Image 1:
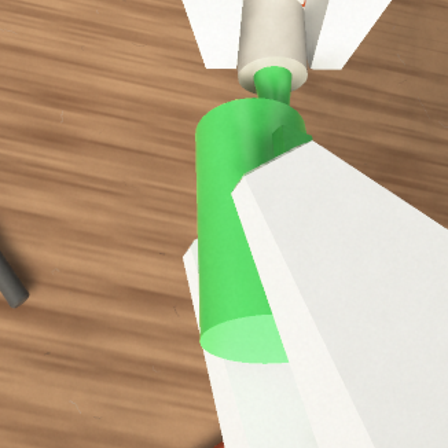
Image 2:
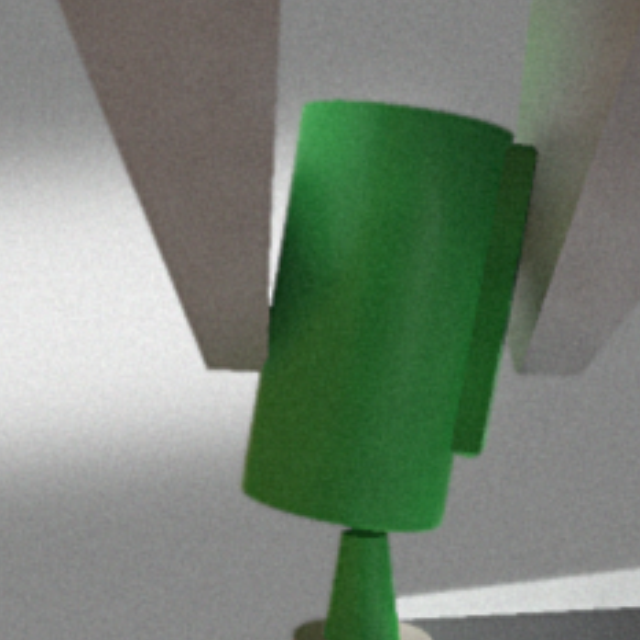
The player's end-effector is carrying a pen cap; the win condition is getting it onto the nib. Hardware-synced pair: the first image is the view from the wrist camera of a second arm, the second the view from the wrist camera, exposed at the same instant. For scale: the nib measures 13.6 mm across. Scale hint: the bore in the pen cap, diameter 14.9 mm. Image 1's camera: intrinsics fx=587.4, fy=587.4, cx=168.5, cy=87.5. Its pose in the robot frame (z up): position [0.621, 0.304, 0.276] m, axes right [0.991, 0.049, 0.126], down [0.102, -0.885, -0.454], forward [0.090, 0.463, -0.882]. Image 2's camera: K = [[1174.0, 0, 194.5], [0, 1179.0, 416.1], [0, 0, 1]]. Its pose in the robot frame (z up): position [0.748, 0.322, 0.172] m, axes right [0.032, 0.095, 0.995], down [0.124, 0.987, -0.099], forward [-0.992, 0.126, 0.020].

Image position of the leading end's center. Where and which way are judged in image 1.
[249, 132]

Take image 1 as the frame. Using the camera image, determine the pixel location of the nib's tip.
[276, 122]

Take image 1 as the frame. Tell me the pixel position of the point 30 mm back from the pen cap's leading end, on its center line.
[267, 308]

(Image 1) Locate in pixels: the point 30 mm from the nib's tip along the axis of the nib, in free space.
[289, 306]

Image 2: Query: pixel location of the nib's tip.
[364, 532]

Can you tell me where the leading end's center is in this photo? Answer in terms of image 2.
[339, 506]

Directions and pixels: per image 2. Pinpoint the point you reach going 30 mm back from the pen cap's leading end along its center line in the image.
[398, 172]

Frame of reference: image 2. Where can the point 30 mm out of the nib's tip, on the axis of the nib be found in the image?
[374, 182]

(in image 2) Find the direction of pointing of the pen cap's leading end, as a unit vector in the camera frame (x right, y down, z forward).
[-0.16, 0.98, 0.12]

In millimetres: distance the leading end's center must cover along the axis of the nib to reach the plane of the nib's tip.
1.5 mm

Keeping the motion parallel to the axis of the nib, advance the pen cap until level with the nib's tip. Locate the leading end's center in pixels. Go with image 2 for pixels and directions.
[339, 522]

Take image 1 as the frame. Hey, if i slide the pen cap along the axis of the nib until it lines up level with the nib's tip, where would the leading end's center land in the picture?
[249, 124]

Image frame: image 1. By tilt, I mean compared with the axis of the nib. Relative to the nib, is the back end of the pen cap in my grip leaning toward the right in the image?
Yes

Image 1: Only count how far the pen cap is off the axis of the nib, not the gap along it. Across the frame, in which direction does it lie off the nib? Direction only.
left

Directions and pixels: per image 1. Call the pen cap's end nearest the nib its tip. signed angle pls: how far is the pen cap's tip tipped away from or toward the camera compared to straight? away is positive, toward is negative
+8°

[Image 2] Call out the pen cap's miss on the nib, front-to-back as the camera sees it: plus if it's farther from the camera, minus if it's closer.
+3.9 mm

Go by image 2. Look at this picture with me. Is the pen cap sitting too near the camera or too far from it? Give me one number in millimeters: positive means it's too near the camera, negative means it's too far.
-3.9 mm
